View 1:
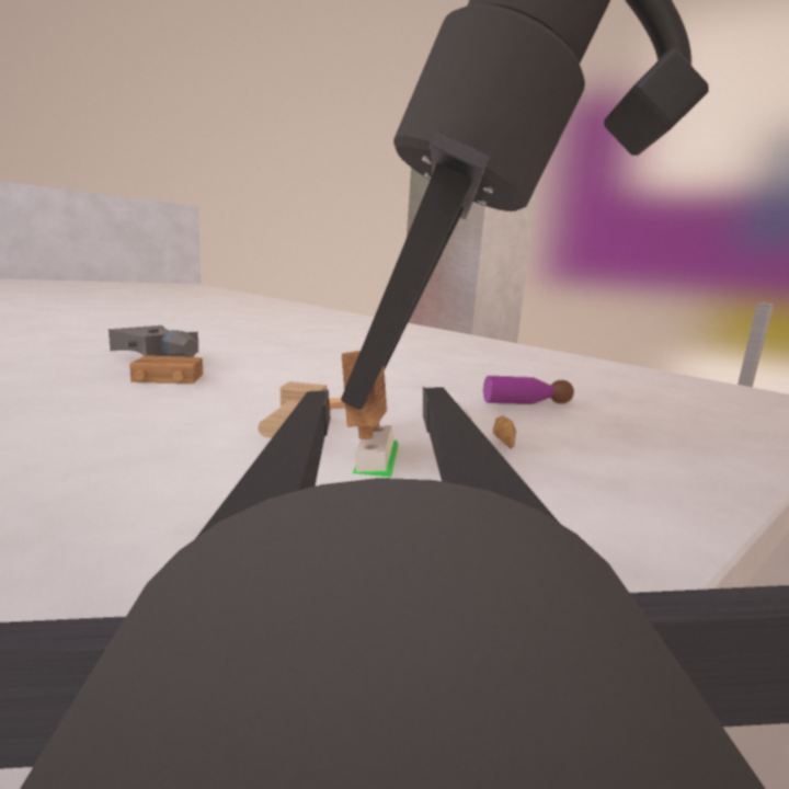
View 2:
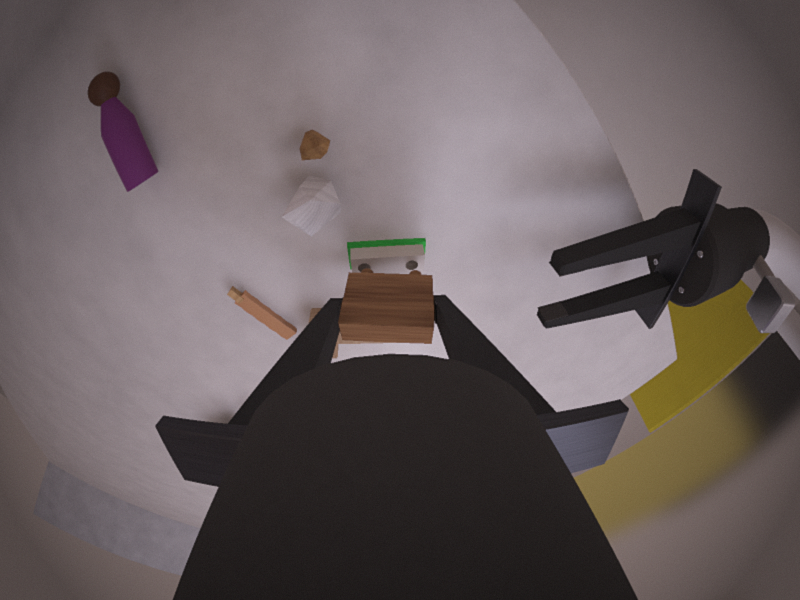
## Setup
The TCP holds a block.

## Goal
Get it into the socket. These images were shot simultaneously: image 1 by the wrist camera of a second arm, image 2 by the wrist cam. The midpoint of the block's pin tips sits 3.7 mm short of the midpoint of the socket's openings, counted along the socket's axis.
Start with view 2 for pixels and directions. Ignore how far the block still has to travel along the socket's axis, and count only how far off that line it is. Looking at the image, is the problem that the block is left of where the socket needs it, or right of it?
It's right of it.
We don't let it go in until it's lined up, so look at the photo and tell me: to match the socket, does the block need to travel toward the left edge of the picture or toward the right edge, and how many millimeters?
Toward the left edge, 1.7 mm
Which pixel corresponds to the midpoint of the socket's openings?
(388, 266)
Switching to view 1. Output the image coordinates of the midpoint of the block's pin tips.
(369, 433)
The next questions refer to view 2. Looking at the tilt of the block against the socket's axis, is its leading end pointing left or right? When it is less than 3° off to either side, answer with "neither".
Right
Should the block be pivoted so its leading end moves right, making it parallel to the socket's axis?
No
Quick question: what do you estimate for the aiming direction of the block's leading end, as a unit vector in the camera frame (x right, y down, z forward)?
[0.04, -0.75, 0.66]
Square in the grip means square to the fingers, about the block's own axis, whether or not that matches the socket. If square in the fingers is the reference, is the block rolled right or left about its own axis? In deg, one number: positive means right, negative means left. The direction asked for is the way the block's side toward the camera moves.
0
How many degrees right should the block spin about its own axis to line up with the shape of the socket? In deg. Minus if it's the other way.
0
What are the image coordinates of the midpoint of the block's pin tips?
(391, 273)
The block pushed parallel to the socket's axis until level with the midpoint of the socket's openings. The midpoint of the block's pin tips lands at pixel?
(391, 269)
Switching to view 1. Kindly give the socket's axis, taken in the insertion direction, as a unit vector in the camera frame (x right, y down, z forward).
[0.08, 0.97, 0.24]
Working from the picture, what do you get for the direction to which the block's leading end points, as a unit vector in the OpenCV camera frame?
[0.07, 0.99, 0.11]
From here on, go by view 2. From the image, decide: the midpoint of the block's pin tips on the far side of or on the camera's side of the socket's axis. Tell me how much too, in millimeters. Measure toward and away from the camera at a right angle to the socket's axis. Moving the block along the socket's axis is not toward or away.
2.3 mm to the far side
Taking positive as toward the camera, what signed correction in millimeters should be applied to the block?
+2.3 mm
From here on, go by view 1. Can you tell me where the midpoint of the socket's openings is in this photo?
(374, 438)
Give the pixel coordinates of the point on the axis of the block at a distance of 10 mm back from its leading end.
(368, 415)
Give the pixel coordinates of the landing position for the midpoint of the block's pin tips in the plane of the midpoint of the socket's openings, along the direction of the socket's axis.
(370, 439)
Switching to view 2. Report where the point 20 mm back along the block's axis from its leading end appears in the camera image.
(389, 297)
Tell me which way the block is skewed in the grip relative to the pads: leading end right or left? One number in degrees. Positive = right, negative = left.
5
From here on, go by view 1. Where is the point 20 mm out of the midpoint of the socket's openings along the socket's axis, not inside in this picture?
(371, 404)
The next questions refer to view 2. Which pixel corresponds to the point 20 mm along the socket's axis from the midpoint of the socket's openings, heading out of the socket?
(390, 290)
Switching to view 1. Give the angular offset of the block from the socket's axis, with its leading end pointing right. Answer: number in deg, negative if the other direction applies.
-1
